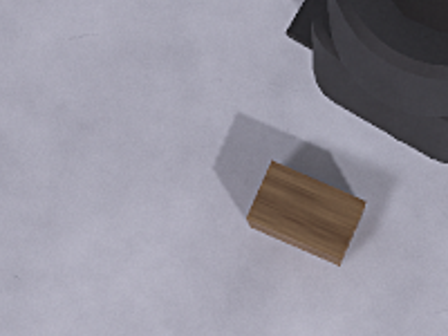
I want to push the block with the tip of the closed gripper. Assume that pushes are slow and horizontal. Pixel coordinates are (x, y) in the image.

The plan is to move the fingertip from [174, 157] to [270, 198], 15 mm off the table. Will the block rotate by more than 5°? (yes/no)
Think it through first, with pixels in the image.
In the image, it goes mostly right.
The center of mass is at [306, 214].
The push's line passes through the center of mass.
Pushing right, through the center of mass, slides it with almost no turn.
Answer: no
